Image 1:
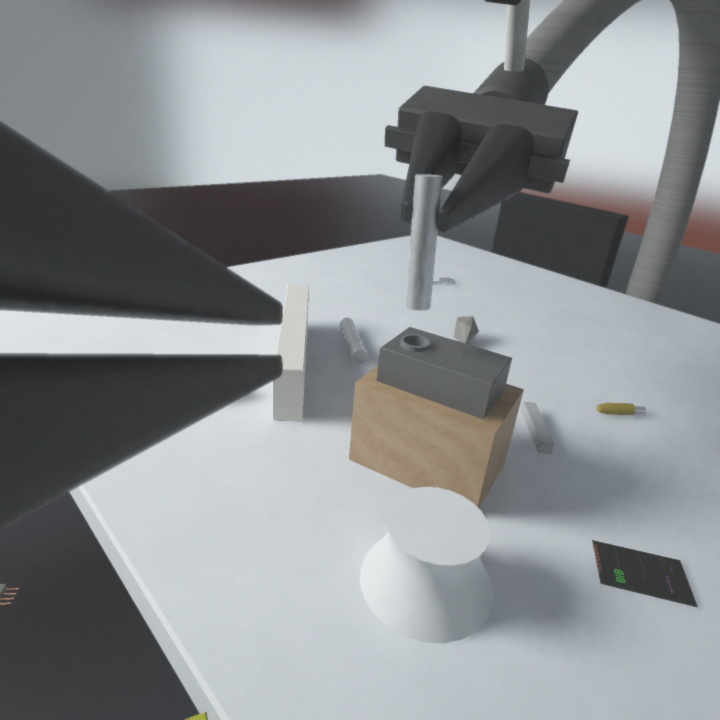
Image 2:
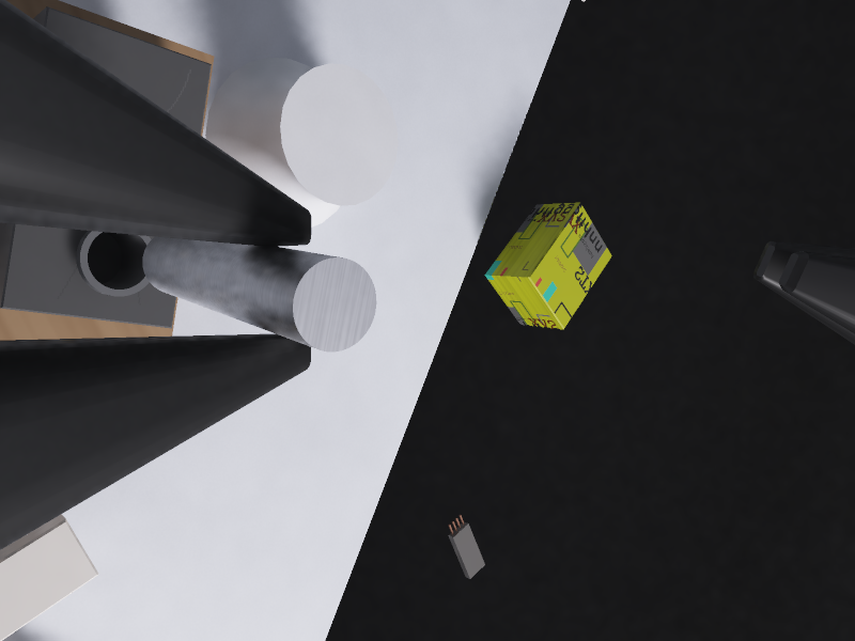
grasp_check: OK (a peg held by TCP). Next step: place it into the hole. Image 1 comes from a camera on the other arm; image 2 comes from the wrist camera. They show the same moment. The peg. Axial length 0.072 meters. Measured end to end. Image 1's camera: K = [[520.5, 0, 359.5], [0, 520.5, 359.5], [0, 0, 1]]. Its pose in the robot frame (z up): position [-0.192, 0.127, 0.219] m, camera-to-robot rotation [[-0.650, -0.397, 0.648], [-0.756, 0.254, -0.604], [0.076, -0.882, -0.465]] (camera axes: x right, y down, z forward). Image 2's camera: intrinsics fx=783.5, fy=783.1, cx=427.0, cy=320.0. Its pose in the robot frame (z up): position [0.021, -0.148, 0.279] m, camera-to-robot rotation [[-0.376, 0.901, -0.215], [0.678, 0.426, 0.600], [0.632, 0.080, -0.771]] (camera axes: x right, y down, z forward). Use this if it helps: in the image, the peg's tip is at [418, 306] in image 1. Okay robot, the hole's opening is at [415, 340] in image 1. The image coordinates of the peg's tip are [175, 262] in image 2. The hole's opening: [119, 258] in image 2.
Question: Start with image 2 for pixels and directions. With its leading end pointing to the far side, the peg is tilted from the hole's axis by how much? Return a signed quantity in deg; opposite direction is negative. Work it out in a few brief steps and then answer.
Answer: Leading end at [175, 262]
50 mm back along its center line: [273, 288]
If it were straight, that would be at [286, 268]
The difference has a component of 12.2 px to the near side
At about 5.22 px/mm, that's 12.2 / 5.22 = 2.3 mm
Its back end leans asin(2.3 / 50) = 3° that way, so its leading end points to the far side
So: 3
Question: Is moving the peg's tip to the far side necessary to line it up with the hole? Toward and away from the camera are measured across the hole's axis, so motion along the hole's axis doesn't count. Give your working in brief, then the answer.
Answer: Image 2: leading end at [175, 262], hole at [119, 258]
Image 1: leading end at [418, 306], hole at [415, 340]
Let g be the gap along the axis, d the offset away from image 2's camera, and s the offset downward in image 2
s ≈ 0.0 mm
In image 2 it looks 11.4 mm out along the axis: 0.31 g + 0.95 d = 11.4
In image 1 it looks 19.6 mm out along the axis: 0.91 g - 0.41 d + 0.11 s = 19.6
Solving: g = 23.5 mm, d = 4.3 mm
So: no
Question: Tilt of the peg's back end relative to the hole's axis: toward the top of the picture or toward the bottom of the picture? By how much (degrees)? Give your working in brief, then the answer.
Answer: Leading end at [175, 262]
50 mm back along its center line: [273, 288]
If it were straight, that would be at [286, 268]
The difference has a component of 20.4 px toward the bottom of the picture
At about 5.85 px/mm, that's 20.4 / 5.85 = 3.5 mm
Its back end leans asin(3.5 / 50) = 4° that way, so its leading end points toward the top of the picture
So: down, 4°
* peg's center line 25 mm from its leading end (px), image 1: [421, 263]
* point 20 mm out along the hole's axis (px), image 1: [419, 310]
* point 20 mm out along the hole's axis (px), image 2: [149, 260]
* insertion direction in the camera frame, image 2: [-0.63, -0.08, 0.77]
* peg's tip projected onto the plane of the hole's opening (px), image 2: [138, 259]
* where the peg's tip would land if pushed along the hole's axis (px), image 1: [413, 343]
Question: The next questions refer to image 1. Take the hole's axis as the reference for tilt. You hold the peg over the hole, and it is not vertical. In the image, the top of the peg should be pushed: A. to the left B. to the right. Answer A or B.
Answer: B
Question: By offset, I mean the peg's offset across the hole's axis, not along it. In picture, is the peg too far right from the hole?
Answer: No
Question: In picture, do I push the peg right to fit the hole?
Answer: Yes
